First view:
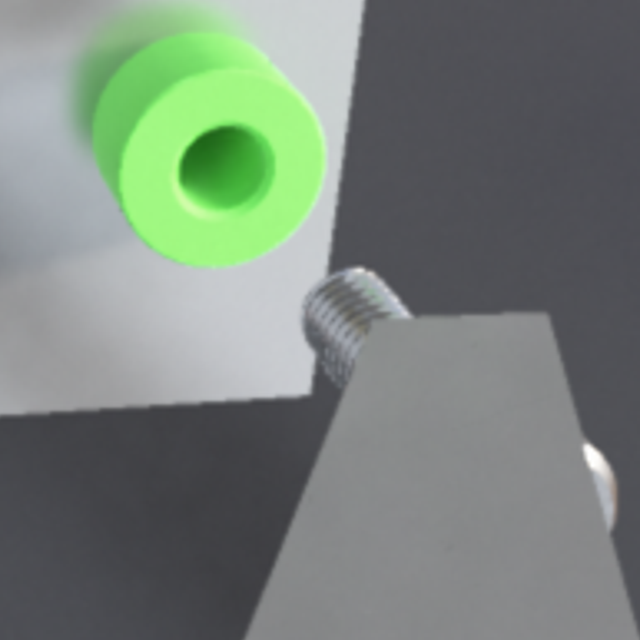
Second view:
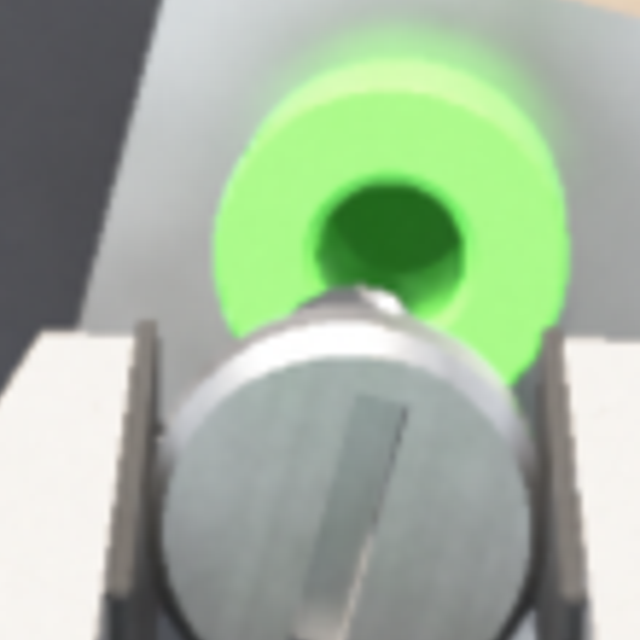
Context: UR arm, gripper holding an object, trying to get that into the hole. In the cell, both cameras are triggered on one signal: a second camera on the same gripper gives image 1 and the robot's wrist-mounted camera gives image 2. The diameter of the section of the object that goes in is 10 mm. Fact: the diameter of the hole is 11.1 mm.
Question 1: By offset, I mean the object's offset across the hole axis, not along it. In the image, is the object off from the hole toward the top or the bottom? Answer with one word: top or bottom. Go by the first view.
top

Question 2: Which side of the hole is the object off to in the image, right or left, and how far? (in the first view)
Right, 1.1 mm
